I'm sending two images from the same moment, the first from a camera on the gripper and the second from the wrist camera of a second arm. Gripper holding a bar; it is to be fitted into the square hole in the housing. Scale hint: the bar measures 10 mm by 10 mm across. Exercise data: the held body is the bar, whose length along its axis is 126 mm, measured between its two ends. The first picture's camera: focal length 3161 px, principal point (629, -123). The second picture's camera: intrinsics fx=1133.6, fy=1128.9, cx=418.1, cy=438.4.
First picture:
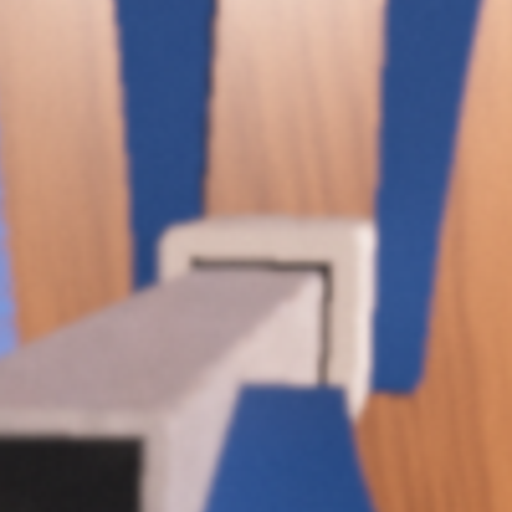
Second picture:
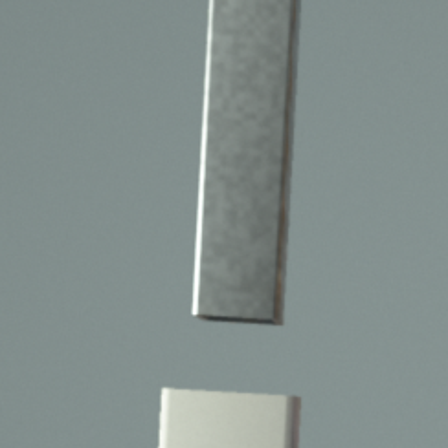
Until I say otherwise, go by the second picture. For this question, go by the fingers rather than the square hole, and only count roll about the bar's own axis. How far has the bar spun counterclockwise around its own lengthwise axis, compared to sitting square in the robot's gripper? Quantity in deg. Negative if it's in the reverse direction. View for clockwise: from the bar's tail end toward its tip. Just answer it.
0
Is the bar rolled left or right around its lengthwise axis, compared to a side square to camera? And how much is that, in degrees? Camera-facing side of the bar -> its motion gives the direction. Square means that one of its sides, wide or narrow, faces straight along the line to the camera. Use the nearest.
Left, 6°
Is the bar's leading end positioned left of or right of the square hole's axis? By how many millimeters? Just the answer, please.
0.0 mm
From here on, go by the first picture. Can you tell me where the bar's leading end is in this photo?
(251, 337)
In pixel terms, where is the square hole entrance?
(258, 331)
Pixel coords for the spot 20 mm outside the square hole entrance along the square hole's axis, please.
(241, 347)
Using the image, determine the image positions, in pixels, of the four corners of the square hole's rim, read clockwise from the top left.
(190, 257), (333, 261), (327, 405), (183, 400)
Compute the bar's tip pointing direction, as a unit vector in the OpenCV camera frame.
[-0.06, 0.09, 0.99]
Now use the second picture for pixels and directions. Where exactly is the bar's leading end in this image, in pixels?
(239, 320)
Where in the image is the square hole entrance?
(235, 393)
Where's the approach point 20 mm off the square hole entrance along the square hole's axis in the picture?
(244, 227)
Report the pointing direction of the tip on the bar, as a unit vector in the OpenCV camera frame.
[-0.06, 1.00, 0.02]
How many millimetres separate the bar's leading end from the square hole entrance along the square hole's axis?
8.8 mm
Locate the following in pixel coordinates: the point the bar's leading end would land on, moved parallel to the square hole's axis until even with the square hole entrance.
(235, 393)
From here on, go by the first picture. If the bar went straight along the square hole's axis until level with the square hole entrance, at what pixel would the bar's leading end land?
(258, 331)
